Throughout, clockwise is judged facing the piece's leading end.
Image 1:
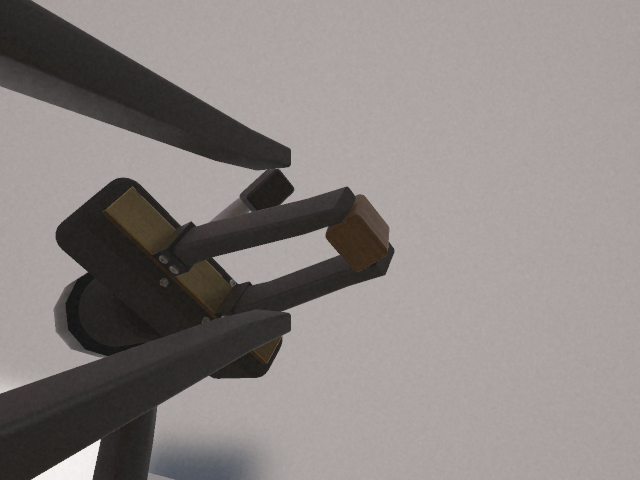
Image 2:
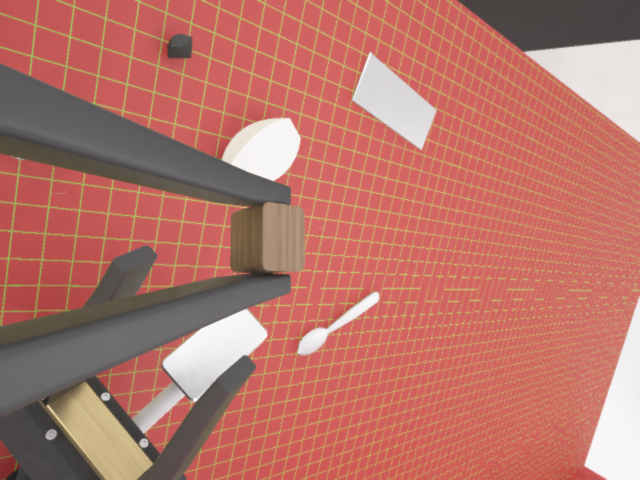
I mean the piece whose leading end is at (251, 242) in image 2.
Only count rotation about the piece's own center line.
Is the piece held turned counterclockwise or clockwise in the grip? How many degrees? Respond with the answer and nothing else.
Counterclockwise, 4°

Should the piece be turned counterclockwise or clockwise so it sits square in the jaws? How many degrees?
Clockwise, 4°
